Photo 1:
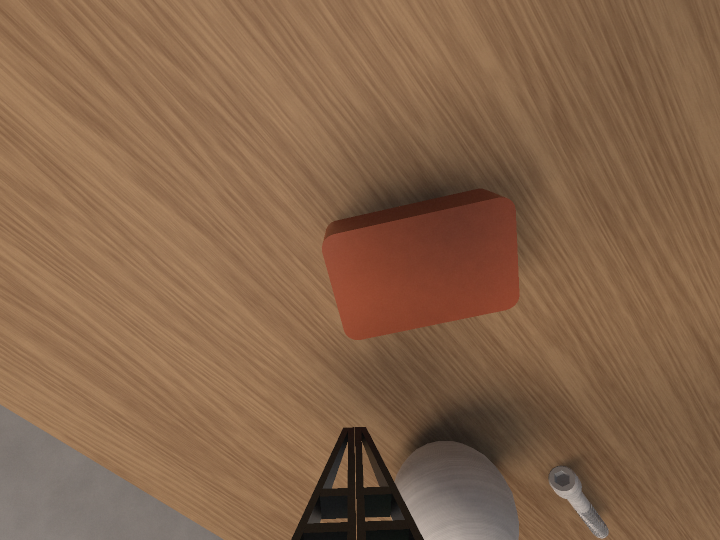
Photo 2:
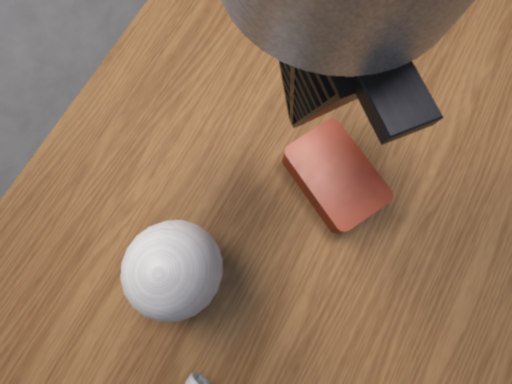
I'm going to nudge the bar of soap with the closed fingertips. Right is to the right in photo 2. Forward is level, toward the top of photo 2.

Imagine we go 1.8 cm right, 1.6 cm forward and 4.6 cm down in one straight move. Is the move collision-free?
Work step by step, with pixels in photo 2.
Path of the gripper's tip: (294, 122) to (308, 128)
Height above the table: 8.1 cm to 3.5 cm
Nothing is in the way.
Answer: Yes.
